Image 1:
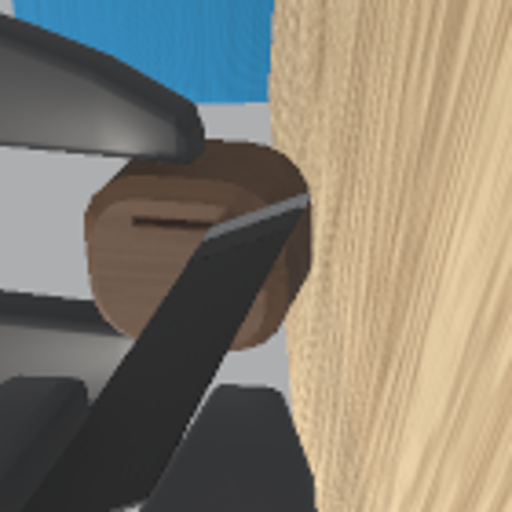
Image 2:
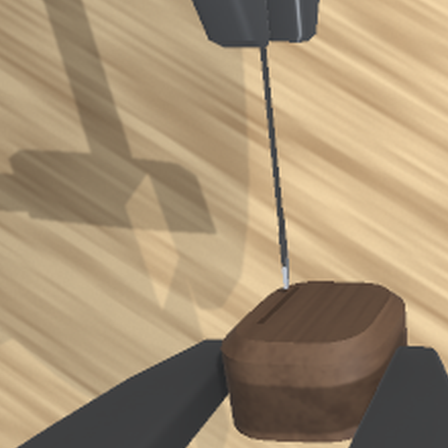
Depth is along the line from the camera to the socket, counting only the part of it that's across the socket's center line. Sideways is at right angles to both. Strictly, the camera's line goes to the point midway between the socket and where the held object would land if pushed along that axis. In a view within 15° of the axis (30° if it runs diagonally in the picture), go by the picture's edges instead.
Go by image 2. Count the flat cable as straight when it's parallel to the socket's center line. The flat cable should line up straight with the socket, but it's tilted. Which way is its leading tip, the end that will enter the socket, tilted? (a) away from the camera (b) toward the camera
b
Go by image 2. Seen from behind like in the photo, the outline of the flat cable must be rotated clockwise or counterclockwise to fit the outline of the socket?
clockwise
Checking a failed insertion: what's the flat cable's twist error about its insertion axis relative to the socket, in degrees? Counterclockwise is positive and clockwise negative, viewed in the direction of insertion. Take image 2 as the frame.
24°
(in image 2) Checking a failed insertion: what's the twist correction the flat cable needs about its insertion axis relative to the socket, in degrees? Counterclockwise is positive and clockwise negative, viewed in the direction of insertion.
-24°
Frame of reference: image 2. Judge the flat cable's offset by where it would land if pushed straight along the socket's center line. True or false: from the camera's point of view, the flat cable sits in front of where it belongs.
False
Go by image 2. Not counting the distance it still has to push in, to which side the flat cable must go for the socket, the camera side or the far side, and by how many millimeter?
To the camera side, 10 mm.
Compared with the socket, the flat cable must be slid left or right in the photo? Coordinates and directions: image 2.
Left
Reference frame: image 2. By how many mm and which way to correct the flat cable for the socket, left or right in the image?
2 mm left
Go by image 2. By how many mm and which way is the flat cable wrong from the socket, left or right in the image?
2 mm right
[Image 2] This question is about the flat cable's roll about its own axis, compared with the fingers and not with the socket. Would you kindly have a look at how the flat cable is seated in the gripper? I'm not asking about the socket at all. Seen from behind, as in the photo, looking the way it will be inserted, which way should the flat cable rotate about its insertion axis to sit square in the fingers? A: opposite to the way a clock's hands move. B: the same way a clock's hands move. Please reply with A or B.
B
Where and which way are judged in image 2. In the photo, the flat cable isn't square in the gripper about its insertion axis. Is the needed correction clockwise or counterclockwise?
Clockwise
